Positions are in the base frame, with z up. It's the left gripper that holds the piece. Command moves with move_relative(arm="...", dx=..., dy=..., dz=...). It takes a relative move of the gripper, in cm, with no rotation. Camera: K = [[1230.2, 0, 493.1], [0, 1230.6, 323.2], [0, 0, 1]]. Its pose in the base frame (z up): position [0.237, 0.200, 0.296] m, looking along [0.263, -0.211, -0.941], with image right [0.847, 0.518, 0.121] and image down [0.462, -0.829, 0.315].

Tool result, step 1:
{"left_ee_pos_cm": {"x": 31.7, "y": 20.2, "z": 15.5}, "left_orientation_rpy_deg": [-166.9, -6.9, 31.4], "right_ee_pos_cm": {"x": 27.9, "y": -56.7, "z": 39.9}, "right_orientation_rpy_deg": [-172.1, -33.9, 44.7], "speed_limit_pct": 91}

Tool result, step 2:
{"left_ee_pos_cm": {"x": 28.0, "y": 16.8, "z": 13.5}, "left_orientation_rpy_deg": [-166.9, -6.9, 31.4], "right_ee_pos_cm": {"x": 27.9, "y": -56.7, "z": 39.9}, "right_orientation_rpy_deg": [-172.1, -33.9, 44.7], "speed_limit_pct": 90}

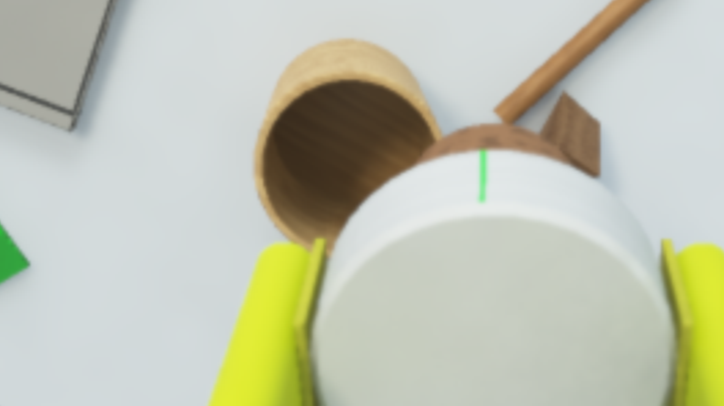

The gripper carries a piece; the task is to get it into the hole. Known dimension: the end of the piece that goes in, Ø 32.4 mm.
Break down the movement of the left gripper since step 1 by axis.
{"x": -3.7, "y": -3.4, "z": -2.0}
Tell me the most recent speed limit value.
90%
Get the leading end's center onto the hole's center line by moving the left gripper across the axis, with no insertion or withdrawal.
move_relative(arm="left", dx=-1.7, dy=-1.3, dz=0.0)
